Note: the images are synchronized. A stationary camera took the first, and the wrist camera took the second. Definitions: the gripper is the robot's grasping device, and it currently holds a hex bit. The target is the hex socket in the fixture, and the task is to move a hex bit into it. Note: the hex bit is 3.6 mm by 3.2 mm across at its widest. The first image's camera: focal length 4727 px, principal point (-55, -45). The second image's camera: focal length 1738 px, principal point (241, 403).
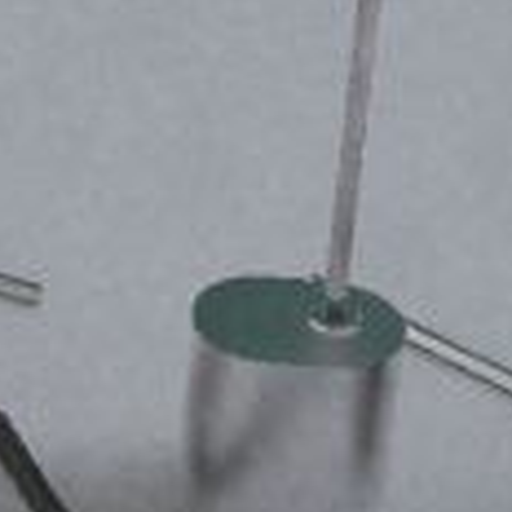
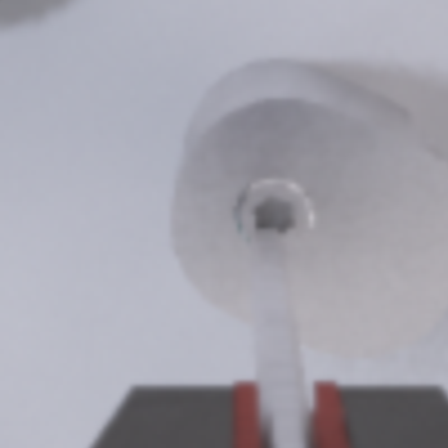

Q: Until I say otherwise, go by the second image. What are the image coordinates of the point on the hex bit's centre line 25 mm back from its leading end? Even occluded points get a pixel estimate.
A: (272, 303)
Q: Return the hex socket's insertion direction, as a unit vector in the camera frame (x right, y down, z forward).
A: [0.00, -0.30, 0.95]
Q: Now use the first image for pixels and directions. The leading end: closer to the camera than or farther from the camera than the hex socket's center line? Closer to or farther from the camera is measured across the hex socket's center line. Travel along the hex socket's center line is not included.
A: Farther
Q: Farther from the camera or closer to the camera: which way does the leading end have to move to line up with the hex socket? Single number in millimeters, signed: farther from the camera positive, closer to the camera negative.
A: -2.4
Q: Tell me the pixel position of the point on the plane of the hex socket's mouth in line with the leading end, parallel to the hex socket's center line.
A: (333, 307)
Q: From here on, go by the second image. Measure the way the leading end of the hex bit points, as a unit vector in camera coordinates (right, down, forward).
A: [-0.01, -0.29, 0.96]
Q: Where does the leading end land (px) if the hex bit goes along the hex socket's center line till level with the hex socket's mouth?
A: (266, 239)
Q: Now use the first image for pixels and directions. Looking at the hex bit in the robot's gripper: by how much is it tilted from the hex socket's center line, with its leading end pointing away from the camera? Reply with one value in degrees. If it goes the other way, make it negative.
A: 1
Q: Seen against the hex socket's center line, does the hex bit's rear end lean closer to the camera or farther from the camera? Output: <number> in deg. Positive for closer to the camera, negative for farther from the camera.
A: 1
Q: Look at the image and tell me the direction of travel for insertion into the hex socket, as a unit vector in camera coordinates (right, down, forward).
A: [-0.06, 0.88, 0.47]
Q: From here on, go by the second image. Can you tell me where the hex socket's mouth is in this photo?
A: (274, 217)
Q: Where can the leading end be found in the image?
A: (266, 244)
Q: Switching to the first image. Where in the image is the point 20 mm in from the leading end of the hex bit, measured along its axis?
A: (349, 176)
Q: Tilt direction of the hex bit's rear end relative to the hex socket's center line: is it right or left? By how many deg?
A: 0 degrees
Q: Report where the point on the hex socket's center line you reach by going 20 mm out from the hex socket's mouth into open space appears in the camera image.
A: (348, 198)
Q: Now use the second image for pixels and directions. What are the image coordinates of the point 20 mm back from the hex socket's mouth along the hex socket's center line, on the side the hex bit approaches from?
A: (278, 261)
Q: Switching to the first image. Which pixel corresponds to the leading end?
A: (335, 294)
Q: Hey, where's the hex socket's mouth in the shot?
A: (334, 316)
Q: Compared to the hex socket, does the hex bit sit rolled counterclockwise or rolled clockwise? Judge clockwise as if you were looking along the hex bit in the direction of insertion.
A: Counterclockwise
